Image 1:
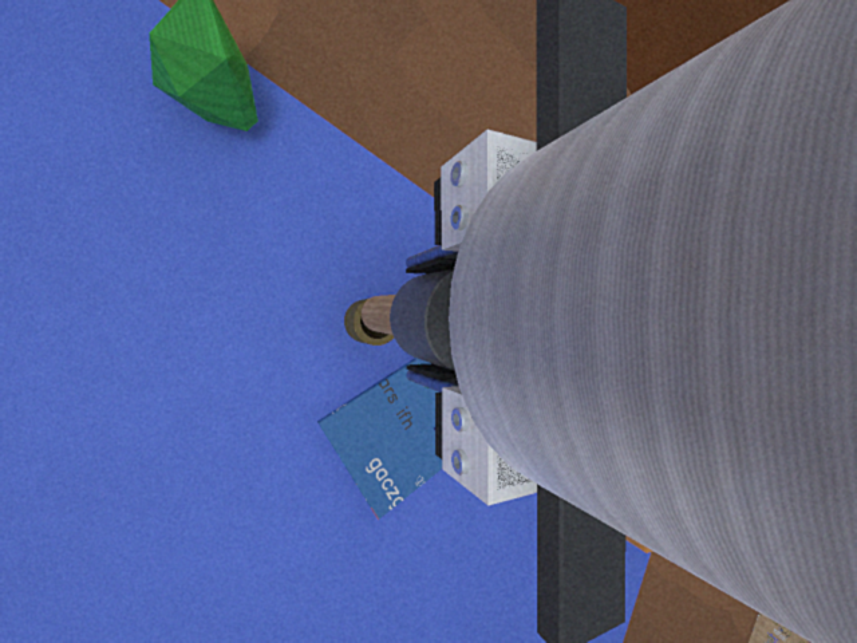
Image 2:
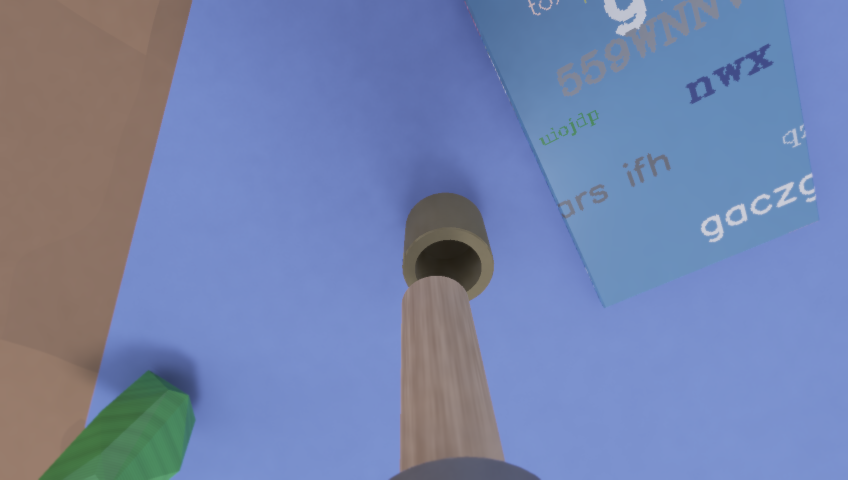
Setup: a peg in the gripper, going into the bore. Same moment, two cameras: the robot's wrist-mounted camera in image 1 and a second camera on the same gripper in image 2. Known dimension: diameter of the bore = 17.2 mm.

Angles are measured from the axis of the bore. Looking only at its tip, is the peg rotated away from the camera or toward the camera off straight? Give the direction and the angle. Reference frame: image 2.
Away from the camera, 2°
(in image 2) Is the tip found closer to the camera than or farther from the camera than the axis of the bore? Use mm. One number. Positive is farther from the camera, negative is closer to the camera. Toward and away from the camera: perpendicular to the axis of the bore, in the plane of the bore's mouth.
2.7
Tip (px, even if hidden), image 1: (377, 313)
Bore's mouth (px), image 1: (377, 321)
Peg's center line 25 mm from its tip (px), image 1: (397, 315)
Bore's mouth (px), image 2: (448, 269)
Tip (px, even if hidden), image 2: (435, 301)
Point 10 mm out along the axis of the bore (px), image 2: (450, 291)
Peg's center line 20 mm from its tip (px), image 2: (440, 357)
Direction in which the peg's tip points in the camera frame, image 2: [-0.04, -0.44, 0.90]
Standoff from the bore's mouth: 10.0 mm
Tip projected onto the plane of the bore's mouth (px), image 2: (434, 278)
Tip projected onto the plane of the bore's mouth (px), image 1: (371, 313)
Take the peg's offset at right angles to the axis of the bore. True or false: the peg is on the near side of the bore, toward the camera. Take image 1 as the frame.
True
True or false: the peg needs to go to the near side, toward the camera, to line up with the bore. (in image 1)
False
